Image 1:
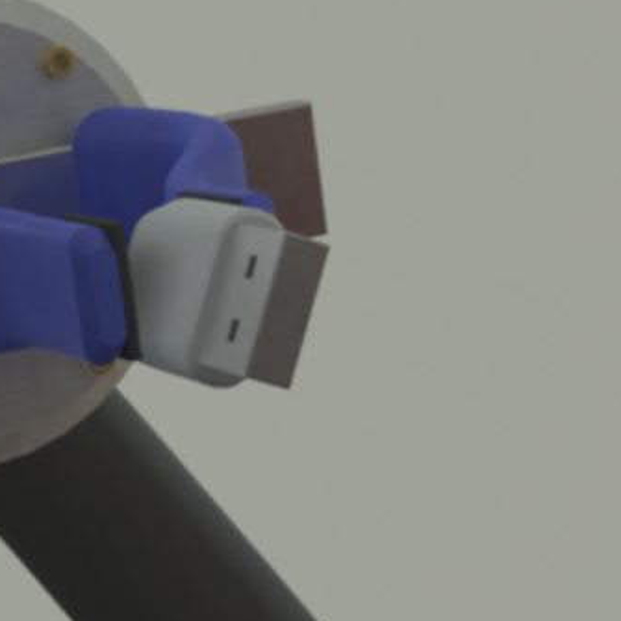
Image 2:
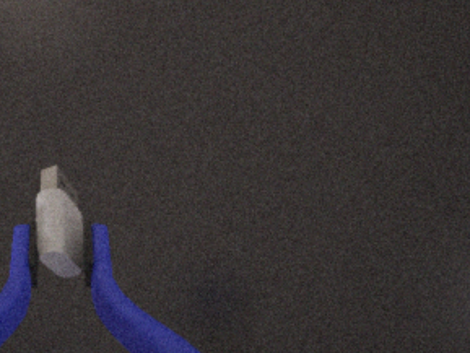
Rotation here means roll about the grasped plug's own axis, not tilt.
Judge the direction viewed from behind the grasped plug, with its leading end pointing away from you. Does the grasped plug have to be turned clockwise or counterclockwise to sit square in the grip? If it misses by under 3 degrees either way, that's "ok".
clockwise
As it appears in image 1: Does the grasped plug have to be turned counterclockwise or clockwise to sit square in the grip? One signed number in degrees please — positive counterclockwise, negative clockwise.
+26
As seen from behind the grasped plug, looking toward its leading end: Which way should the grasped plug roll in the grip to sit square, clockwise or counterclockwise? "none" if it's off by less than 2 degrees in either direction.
clockwise
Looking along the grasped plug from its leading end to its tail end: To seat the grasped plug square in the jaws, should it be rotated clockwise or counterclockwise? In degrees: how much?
26 degrees counterclockwise
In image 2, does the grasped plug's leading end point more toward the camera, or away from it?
away
